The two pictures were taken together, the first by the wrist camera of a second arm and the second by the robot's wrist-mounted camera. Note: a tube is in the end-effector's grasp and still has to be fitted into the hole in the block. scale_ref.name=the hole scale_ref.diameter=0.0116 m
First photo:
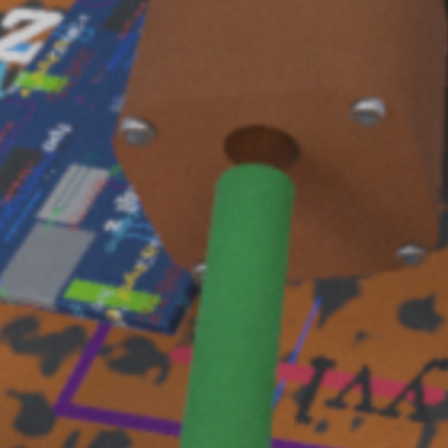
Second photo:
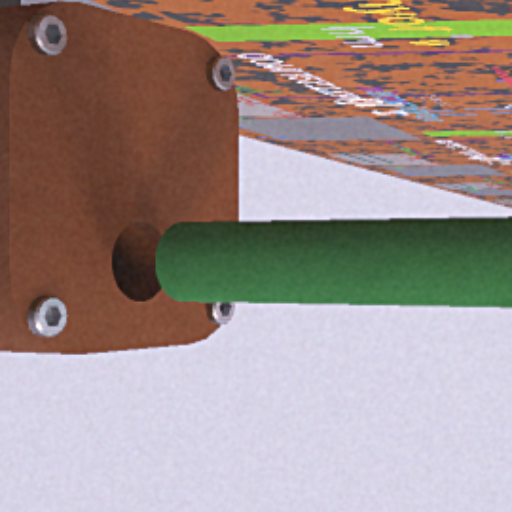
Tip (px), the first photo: (255, 188)
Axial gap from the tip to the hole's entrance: 7.7 mm
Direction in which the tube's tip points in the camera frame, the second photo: [-0.91, 0.00, 0.41]
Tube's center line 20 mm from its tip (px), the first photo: (242, 298)
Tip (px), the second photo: (184, 261)
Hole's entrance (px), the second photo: (141, 261)
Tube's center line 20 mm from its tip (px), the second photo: (299, 261)
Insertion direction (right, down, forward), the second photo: [-0.93, 0.00, 0.38]
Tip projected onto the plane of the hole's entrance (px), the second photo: (141, 261)
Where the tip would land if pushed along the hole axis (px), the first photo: (262, 149)
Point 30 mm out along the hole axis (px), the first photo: (235, 312)
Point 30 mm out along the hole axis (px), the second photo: (316, 261)

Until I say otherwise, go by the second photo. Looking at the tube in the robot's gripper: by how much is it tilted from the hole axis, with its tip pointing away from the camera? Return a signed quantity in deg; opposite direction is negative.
2.1

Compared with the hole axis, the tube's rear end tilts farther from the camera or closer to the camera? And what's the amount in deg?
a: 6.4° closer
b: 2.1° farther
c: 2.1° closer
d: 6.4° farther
c
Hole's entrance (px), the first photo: (262, 149)
